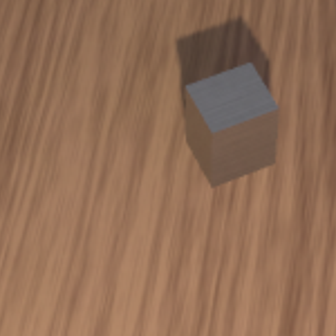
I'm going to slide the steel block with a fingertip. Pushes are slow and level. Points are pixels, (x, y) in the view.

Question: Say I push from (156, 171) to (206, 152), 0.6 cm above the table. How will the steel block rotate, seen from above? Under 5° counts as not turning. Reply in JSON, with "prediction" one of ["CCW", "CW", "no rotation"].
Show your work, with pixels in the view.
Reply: In the view, it goes mostly right.
The center of mass is at (231, 125). Projected to the push's height, it's at (230, 143).
The push's line passes through the center of mass.
Pushing right, through the center of mass, slides it with almost no turn.
Answer: {"prediction": "no rotation"}
